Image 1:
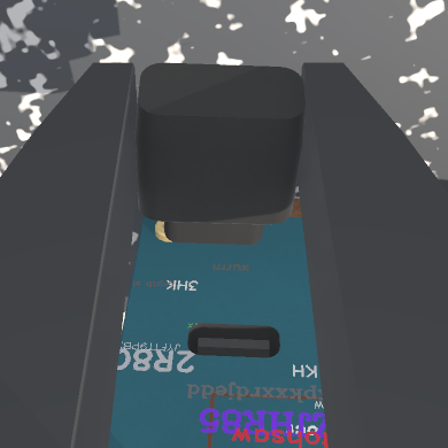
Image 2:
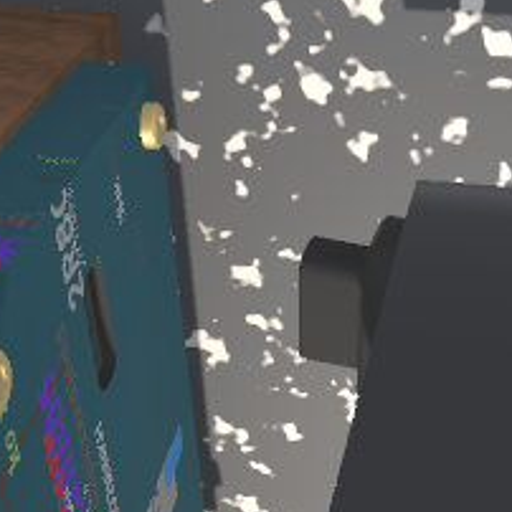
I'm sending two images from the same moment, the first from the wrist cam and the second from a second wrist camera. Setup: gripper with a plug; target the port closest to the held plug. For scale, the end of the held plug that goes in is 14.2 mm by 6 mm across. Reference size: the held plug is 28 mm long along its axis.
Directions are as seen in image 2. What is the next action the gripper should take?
Tilt the plug's tail end 7.7° toward the top of the picture and 6.3° to the far side, pivoting on its tip. Turn it 2.8° clockwise, as seen from its tail end. Move the plug 4.3 mm toward the bottom of the picture. Then slide it straight in.
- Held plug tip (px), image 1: (213, 228)
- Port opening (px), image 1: (233, 340)
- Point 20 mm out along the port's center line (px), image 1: (235, 249)
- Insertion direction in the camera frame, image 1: [0.00, 0.80, 0.60]
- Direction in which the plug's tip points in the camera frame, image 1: [-0.04, 0.69, 0.72]
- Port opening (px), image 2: (100, 327)
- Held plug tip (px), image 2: (306, 298)
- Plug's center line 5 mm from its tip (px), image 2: (351, 306)
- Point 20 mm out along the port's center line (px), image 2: (290, 337)
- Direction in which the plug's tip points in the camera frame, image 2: [-0.98, -0.19, 0.04]
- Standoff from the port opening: 21.5 mm
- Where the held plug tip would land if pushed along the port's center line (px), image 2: (104, 286)
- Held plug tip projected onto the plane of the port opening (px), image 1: (213, 325)

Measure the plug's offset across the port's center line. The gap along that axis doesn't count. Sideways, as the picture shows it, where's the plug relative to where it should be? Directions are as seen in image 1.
Too far left

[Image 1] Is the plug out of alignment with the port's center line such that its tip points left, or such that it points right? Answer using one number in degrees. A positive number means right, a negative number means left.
-2.5
